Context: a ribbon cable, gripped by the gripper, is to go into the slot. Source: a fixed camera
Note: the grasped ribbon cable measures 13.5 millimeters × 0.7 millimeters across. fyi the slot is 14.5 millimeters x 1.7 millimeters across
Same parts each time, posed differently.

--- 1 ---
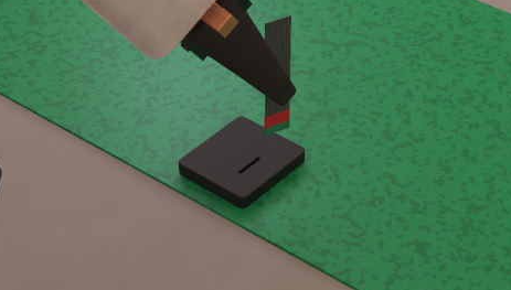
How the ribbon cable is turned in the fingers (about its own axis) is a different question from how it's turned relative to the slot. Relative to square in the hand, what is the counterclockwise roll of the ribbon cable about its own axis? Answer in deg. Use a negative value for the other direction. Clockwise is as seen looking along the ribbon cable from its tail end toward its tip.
0
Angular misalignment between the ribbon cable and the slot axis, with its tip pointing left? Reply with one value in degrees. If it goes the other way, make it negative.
0
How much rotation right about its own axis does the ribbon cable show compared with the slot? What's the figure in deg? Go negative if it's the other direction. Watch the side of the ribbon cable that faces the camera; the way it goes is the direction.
-17
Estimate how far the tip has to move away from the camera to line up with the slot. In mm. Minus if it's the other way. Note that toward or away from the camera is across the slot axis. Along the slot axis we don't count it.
8.2
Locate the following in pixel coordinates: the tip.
[277, 131]
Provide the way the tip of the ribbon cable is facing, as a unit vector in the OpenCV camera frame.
[0.02, 0.80, 0.60]
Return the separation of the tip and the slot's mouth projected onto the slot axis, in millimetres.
27.4

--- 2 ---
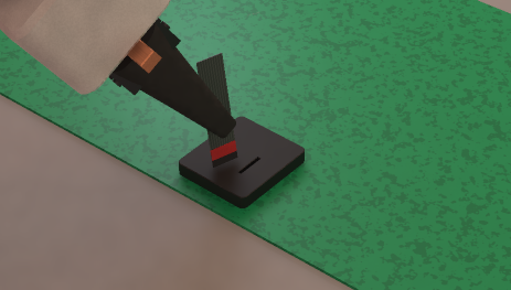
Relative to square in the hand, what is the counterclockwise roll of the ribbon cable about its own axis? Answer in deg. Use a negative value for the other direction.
0
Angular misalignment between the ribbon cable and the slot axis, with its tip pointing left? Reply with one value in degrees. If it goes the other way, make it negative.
-7
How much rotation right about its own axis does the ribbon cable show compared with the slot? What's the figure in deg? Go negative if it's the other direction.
-19
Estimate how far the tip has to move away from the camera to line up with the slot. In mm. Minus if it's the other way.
-1.0
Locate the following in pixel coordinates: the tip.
[225, 162]
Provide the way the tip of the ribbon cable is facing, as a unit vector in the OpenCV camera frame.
[0.13, 0.79, 0.60]
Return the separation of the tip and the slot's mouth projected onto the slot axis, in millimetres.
1.1

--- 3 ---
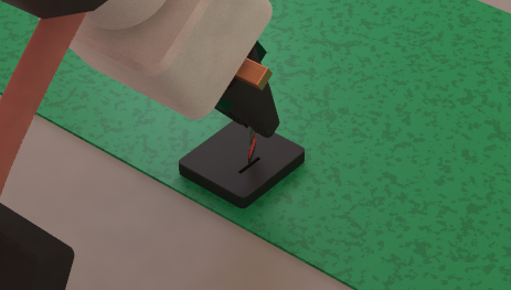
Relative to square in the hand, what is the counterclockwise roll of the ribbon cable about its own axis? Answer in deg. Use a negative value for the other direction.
27
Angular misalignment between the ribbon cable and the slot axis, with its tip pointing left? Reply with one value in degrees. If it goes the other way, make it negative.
2
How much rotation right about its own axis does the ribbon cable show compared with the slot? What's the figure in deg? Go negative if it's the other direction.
27
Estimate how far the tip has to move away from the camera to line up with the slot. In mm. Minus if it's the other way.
-4.0
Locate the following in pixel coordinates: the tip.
[251, 156]
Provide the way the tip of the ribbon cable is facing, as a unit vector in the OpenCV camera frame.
[-0.03, 0.73, 0.68]
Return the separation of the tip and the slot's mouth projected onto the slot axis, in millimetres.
2.2
